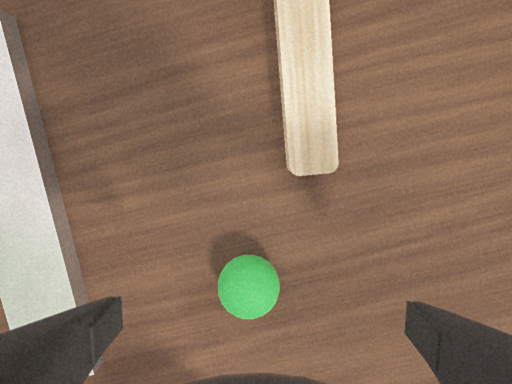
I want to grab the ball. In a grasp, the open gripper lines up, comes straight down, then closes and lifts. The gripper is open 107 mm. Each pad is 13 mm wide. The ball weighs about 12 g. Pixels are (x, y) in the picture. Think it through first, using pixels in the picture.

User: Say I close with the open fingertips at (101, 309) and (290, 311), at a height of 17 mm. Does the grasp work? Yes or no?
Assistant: Way in: clear.
The fingers overlap it by 15 mm from their tips.
They only catch its edge, so the first finger pushes it aside.
Answer: No
